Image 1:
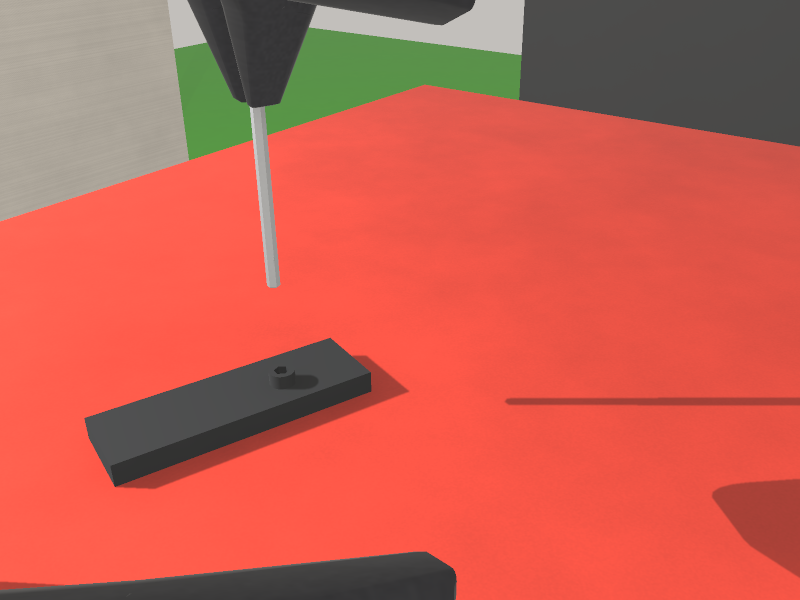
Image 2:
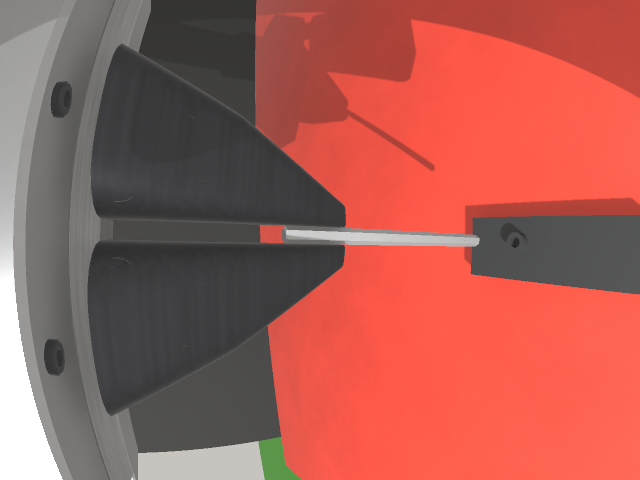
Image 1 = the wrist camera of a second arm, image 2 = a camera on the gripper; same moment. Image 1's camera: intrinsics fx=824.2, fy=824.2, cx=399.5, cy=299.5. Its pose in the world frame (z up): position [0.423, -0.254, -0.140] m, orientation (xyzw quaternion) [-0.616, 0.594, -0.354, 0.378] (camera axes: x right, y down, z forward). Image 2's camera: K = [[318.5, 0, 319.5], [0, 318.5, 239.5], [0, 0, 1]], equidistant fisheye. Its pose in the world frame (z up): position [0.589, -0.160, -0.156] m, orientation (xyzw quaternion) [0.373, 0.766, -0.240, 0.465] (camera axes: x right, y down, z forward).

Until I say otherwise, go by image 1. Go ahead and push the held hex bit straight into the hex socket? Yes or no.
Yes. It's lined up and straight, so push it straight in.
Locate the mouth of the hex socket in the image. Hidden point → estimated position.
x=281, y=370
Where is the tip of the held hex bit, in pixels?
x=273, y=285
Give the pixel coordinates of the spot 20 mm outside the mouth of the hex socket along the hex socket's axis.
x=275, y=309
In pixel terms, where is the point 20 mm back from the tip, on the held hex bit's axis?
x=267, y=218
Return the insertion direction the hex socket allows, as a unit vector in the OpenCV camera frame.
[0.01, 0.89, 0.46]
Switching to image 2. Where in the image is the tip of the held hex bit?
x=475, y=240
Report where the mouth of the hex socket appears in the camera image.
x=514, y=242
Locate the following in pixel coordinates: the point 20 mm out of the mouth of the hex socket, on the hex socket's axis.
x=487, y=241
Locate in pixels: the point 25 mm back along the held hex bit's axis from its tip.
x=421, y=238
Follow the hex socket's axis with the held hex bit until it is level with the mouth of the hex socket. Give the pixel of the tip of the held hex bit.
x=515, y=242
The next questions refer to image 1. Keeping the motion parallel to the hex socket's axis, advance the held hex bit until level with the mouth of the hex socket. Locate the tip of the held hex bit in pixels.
x=281, y=370
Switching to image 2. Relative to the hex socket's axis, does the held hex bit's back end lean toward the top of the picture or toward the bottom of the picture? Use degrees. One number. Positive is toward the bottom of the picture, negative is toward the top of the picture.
0
